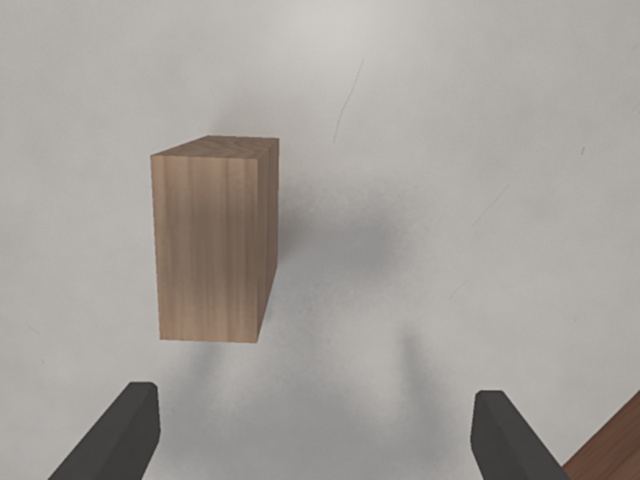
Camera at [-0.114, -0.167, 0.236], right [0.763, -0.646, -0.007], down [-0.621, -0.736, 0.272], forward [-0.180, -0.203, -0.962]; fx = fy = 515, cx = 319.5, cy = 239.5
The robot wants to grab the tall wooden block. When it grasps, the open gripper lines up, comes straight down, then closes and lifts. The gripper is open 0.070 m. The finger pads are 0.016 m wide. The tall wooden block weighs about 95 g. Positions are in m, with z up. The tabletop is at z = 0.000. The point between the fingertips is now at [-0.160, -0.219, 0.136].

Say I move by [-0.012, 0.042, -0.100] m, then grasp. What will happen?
It's held firmly, and lifts cleanly.
